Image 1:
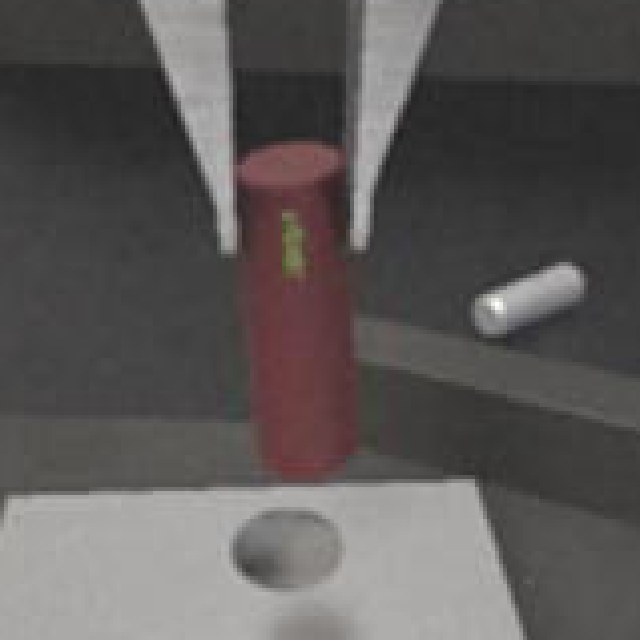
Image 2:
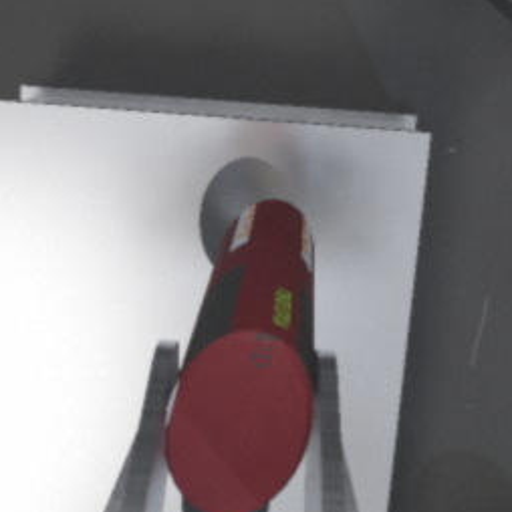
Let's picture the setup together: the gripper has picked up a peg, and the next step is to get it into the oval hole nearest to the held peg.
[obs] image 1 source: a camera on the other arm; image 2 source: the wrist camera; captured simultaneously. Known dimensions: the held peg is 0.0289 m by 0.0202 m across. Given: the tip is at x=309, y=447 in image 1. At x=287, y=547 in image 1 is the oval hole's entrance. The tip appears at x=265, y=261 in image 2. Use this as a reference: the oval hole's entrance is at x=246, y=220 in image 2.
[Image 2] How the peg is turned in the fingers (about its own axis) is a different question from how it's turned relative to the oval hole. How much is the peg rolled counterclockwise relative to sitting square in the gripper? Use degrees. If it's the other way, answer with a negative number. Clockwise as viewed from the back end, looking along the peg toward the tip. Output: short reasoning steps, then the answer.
Across its tip, its midline runs from x=223, y=250 to x=306, y=272
Square in the fingers, that would run from x=222, y=258 to x=308, y=265
So it's rolled about 10° clockwise
Answer: -10
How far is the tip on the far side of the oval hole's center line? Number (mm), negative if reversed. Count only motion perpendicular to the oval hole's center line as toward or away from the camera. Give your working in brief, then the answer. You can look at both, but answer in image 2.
Image 2: tip at x=265, y=261, oval hole at x=246, y=220
Image 1: tip at x=309, y=447, oval hole at x=287, y=547
Let g be the gap along the axis, d the offset away from image 2's camera, and s the offset to the right in image 2
s ≈ 4.8 mm
In image 2 it looks 8.1 mm out along the axis: 0.35 g + 0.94 d - 0.03 s = 8.1
In image 1 it looks 19.4 mm out along the axis: 0.85 g - 0.53 d + 0.01 s = 19.4
Solving: g = 22.9 mm, d = 0.2 mm
Answer: +0.2
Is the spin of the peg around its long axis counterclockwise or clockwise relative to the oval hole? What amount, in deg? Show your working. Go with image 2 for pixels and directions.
Across its tip, its midline runs from x=223, y=250 to x=306, y=272
Matched to the oval hole, that would run from x=222, y=258 to x=308, y=265
So it's rolled about 10° clockwise
Answer: Clockwise, 10°
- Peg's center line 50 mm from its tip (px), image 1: x=291, y=204
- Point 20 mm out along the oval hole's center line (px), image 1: x=285, y=460
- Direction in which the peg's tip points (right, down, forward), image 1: [0.07, 0.92, 0.39]
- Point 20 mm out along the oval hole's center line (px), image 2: x=242, y=253
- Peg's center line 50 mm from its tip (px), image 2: x=242, y=397
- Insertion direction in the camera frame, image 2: [-0.03, -0.17, 0.98]
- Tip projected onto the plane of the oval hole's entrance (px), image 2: x=266, y=223
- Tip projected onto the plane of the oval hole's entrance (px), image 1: x=311, y=547
